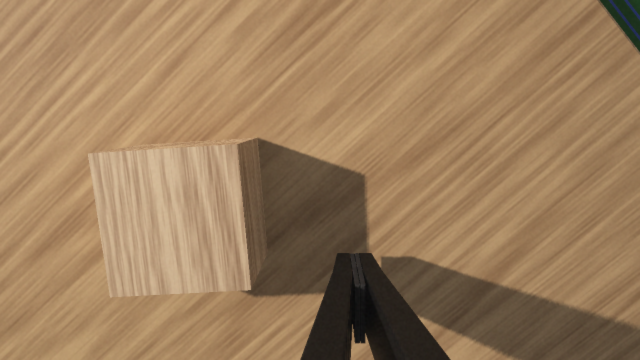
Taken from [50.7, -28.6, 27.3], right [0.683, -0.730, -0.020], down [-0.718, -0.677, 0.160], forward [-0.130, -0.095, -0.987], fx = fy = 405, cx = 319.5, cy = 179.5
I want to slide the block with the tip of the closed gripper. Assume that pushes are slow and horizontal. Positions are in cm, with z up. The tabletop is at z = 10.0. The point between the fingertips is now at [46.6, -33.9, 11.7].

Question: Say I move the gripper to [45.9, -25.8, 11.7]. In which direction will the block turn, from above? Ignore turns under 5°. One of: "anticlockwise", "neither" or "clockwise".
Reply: anticlockwise
